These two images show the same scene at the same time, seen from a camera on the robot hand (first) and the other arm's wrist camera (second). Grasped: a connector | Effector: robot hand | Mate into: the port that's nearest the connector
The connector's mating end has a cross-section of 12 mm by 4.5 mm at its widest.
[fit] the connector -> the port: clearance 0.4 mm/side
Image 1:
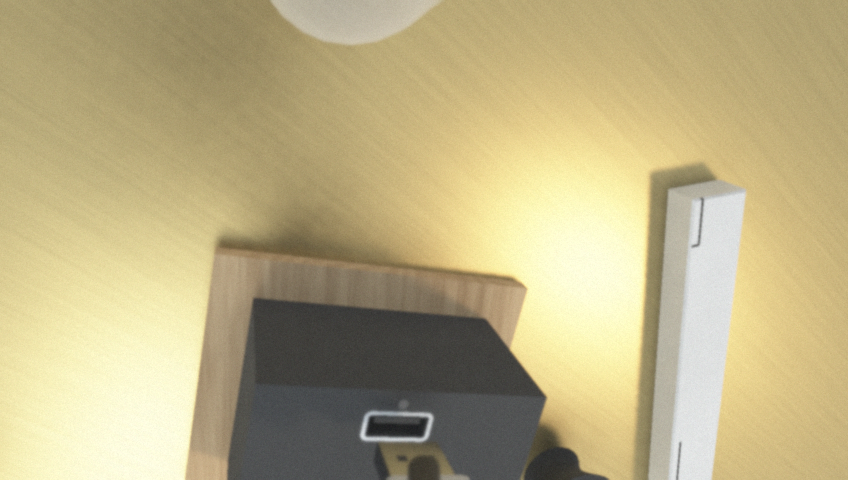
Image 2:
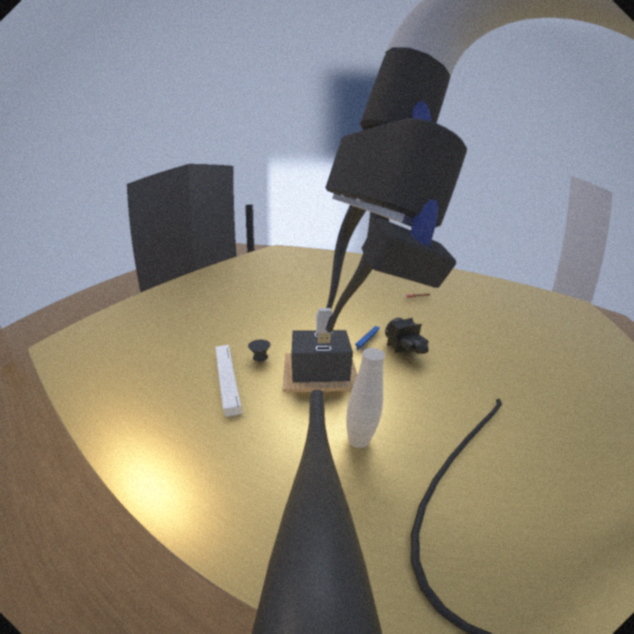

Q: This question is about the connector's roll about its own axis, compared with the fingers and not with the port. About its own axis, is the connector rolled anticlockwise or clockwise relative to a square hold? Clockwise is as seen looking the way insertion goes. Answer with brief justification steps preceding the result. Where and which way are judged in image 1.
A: Across its tip, its midline runs from (374, 450) to (435, 451)
Square in the fingers, that would run from (374, 456) to (435, 445)
So it's rolled about 12° clockwise
Answer: clockwise

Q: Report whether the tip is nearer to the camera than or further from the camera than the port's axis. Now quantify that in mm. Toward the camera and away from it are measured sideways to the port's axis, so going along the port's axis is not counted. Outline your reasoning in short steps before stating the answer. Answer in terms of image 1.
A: Image 1: tip at (405, 451), port at (397, 426)
Image 2: tip at (323, 341), port at (323, 348)
Let g be the gap along the axis, d the offset away from image 1's camera, and s the offset to the right in image 1
s ≈ -0.1 mm
In image 1 it looks 4.7 mm out along the axis: 0.64 g + 0.77 d = 4.7
In image 2 it looks 6.4 mm out along the axis: 0.85 g + 0.44 d - 0.3 s = 6.4
Solving: g = 7.6 mm, d = -0.2 mm
Answer: nearer, 0.2 mm

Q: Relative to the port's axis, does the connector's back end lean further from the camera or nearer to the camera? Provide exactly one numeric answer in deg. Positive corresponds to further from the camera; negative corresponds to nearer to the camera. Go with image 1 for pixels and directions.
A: -4
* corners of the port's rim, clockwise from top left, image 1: (368, 414), (430, 416), (424, 438), (363, 437)
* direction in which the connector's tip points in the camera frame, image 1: [-0.29, -0.27, 0.92]
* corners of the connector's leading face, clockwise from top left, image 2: (317, 340), (329, 340), (330, 342), (317, 343)
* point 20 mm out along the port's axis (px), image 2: (324, 330)
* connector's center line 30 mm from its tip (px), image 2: (324, 315)
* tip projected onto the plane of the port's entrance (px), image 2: (323, 348)
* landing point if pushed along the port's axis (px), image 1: (396, 426)

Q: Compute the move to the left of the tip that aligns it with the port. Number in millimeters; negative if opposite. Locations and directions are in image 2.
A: 0.2

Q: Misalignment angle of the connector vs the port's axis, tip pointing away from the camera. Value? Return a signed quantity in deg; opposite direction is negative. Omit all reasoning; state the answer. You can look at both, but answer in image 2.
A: 5

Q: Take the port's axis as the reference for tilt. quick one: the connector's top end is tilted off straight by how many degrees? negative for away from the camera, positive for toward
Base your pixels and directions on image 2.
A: +5°
